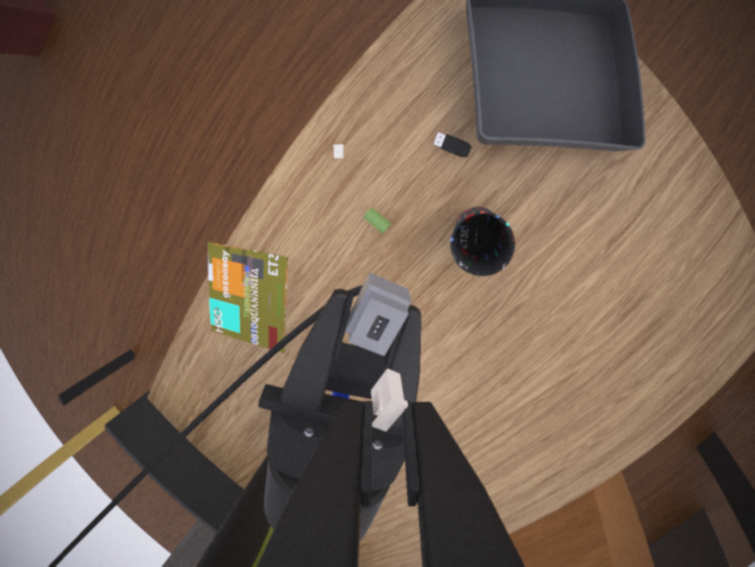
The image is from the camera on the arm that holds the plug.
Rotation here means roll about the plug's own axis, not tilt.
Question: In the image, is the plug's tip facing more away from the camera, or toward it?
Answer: away

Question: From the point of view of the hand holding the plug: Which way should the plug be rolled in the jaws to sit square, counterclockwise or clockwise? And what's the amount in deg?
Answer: counterclockwise, 30 deg

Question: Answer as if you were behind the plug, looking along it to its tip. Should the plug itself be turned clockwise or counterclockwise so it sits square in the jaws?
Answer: counterclockwise
